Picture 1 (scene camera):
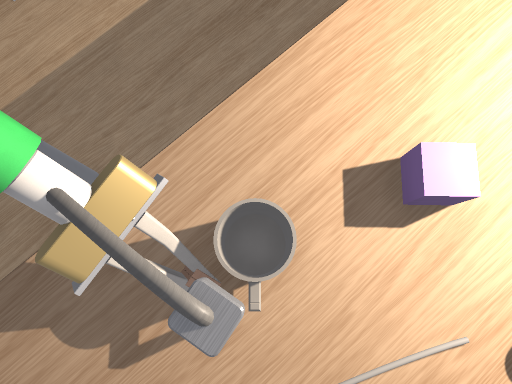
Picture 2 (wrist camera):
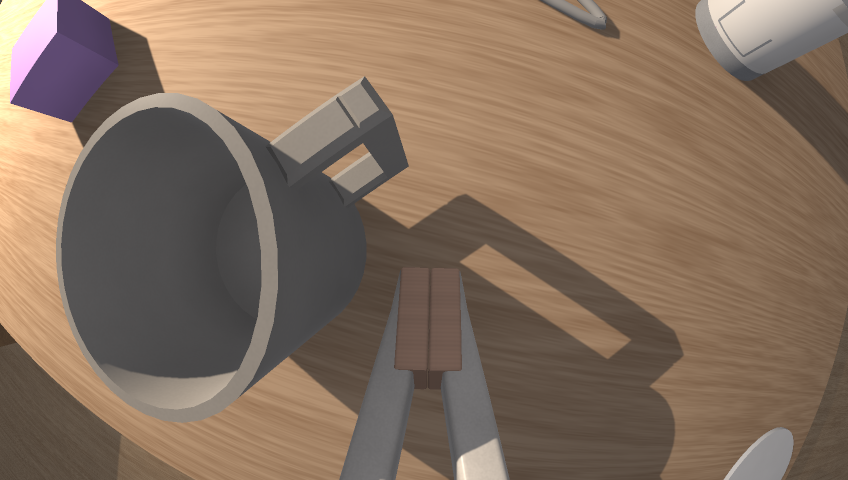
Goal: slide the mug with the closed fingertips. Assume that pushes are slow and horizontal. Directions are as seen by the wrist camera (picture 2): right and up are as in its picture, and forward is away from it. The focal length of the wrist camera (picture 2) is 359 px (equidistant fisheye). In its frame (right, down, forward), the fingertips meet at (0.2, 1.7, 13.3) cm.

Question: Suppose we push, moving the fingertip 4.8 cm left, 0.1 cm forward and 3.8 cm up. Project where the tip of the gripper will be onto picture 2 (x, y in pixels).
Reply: (305, 185)

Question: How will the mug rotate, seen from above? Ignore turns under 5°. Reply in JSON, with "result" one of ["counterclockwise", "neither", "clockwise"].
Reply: {"result": "counterclockwise"}
